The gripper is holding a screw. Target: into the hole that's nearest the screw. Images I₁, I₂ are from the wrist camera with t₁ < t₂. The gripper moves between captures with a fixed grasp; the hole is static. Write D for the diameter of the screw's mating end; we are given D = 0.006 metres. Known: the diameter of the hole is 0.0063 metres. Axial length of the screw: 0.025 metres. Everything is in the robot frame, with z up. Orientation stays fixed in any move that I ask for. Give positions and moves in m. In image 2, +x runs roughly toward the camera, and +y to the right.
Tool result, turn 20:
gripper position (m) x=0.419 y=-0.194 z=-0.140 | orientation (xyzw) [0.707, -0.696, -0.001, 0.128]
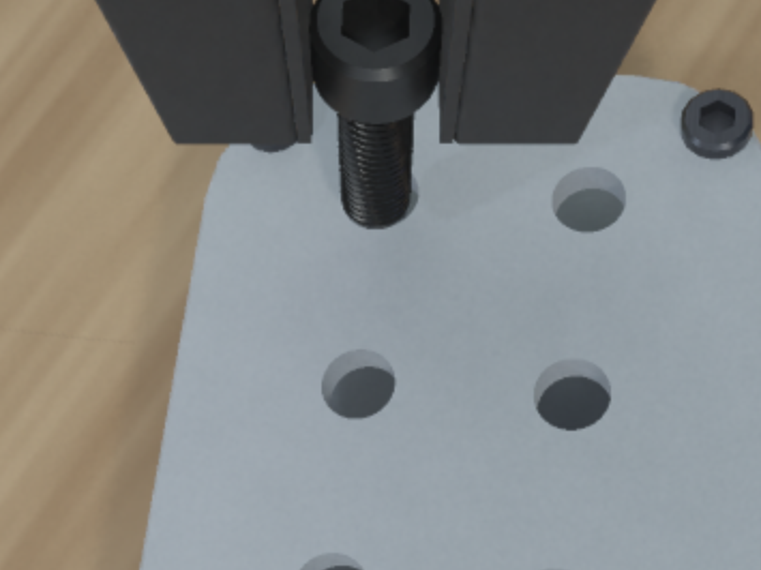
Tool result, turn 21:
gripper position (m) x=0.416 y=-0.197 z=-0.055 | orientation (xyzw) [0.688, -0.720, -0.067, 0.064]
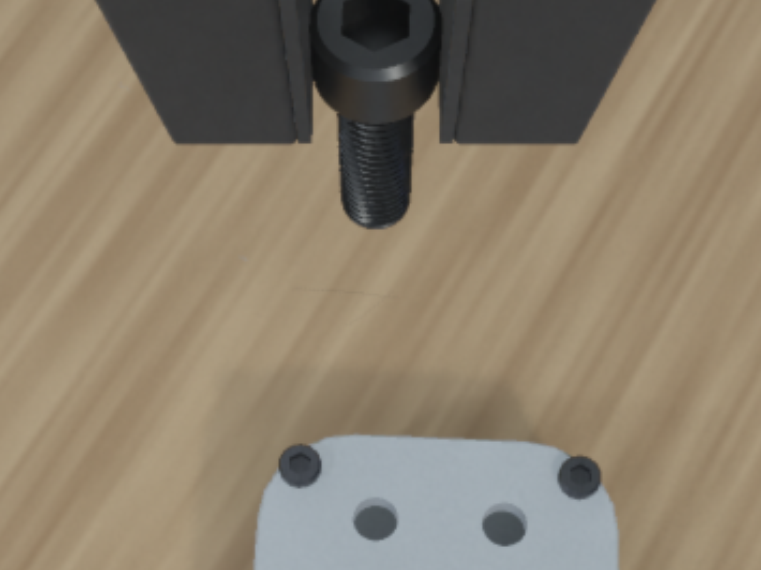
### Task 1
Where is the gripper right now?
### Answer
x=0.416 y=-0.197 z=-0.055
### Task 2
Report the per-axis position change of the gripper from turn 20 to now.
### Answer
x=-0.003 y=-0.003 z=0.085
